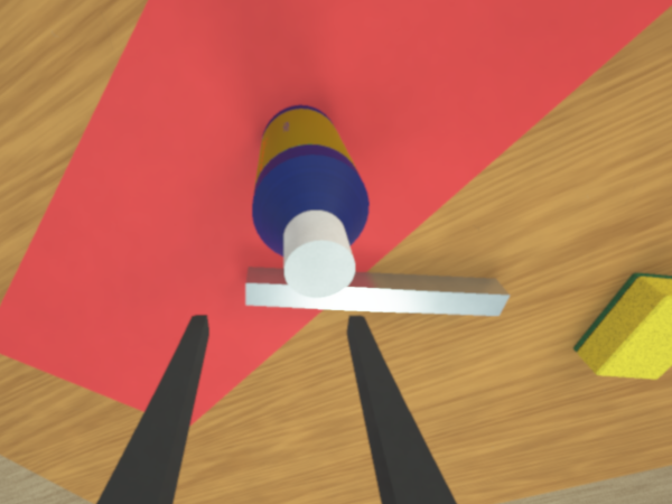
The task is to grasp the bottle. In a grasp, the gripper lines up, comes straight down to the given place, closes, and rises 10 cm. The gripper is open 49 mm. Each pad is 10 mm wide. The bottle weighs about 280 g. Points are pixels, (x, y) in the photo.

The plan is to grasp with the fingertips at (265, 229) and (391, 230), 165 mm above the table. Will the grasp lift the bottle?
No
